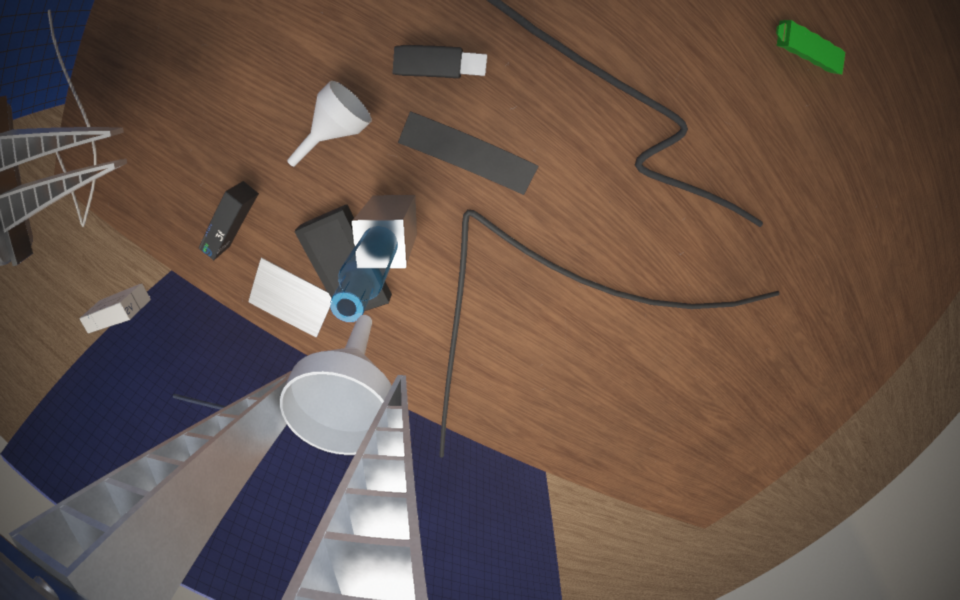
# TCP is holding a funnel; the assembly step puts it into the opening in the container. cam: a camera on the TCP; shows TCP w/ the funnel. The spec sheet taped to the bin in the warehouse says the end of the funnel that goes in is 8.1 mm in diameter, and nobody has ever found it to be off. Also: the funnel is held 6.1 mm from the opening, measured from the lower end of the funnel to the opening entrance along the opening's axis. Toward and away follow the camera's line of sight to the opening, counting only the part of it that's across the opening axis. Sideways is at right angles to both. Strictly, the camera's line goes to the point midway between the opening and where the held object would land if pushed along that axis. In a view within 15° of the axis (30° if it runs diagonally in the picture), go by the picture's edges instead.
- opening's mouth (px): [346, 307]
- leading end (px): [364, 321]
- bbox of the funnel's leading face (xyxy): [357, 314, 372, 327]
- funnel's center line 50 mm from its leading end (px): [338, 403]
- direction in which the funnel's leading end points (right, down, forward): [-0.06, -0.49, 0.87]
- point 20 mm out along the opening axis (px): [333, 334]
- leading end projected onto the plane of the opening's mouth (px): [367, 313]
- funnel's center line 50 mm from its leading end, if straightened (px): [331, 407]
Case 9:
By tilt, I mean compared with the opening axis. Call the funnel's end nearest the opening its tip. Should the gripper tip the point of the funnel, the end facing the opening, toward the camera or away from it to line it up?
Toward the camera
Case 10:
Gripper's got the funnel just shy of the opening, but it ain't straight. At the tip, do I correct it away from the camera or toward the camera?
Toward
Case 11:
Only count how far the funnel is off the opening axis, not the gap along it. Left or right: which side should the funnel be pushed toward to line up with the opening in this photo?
left
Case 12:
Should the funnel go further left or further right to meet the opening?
left
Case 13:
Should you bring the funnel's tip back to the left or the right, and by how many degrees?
The right, 2°
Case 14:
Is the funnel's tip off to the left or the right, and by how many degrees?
The left, 2°
